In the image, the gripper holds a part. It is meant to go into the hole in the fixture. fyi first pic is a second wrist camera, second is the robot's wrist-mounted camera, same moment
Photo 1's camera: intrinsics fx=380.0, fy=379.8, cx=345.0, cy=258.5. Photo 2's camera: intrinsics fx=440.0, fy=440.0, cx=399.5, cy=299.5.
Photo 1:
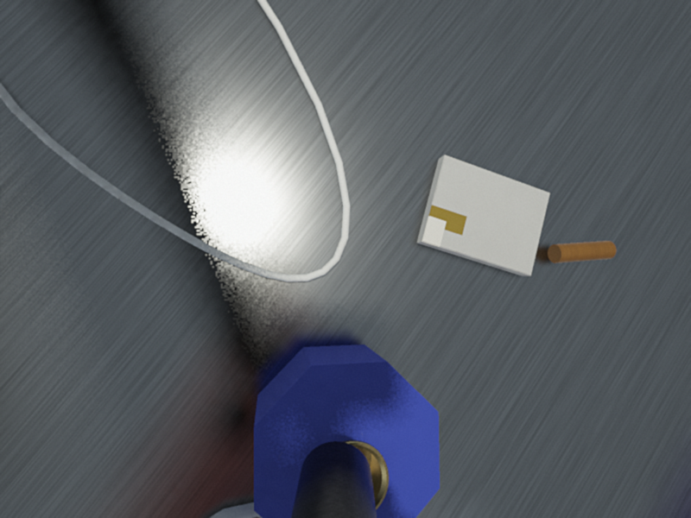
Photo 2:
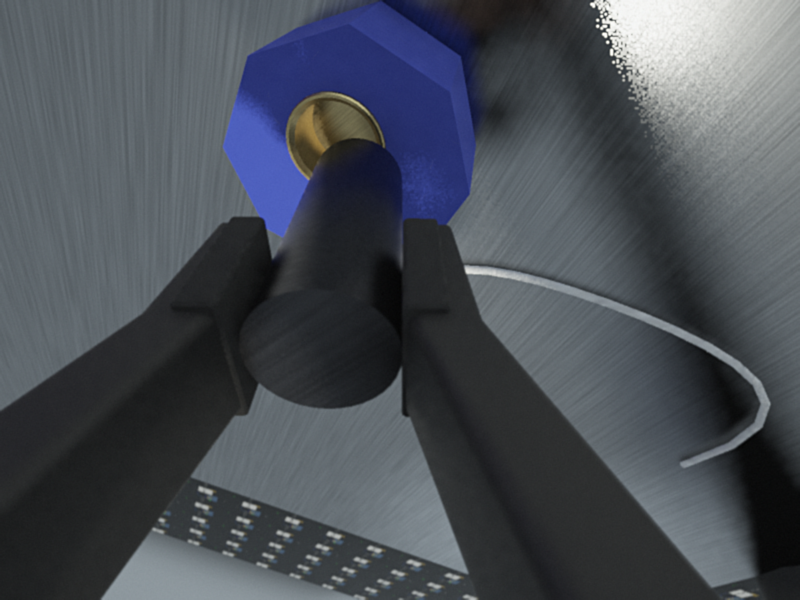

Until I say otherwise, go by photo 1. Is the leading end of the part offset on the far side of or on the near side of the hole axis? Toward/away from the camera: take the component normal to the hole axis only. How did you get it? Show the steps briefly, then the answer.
Photo 1: tip at [335, 476], hole at [351, 482]
Photo 2: tip at [358, 183], hole at [334, 147]
Let g be the gap along the axis, d the offset away from photo 1's camera, and s the offset to the right in photo 1
s ≈ -4.9 mm
In photo 1 it looks -4.1 mm out along the axis: 0.5 g + 0.86 d + 0.02 s = -4.1
In photo 2 it looks 3.9 mm out along the axis: 0.48 g - 0.25 d + 0.84 s = 3.9
Solving: g = 11.0 mm, d = -11.0 mm
So: Near side
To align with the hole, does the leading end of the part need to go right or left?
Right
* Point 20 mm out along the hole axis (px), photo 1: [362, 512]
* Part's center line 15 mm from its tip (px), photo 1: [334, 502]
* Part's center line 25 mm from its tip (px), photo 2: [350, 218]
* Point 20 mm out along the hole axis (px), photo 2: [314, 174]
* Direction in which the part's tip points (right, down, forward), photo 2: [0.00, -0.59, 0.81]
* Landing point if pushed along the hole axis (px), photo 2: [366, 167]
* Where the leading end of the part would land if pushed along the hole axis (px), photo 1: [331, 463]
